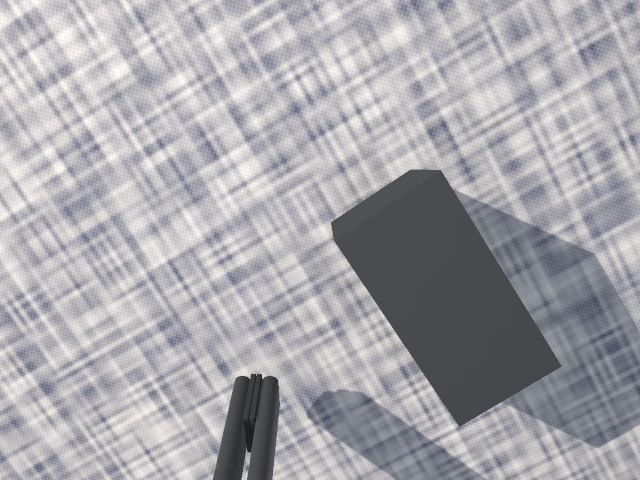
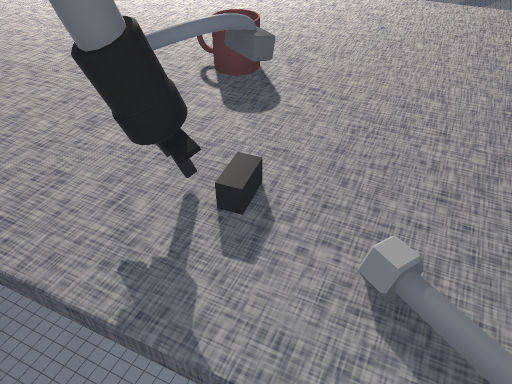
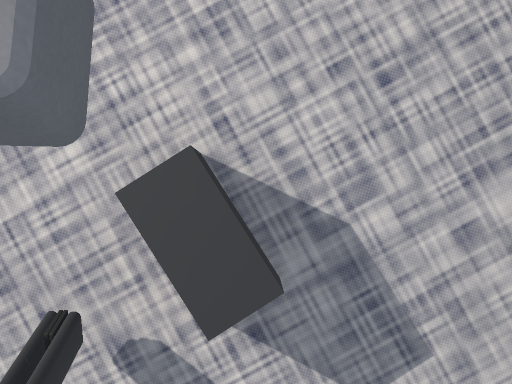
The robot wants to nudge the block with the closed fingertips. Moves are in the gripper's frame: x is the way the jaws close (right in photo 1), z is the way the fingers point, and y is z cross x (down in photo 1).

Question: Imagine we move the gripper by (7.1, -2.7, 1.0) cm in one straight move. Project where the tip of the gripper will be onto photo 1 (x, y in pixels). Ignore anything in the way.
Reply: (498, 300)

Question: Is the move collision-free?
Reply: No.
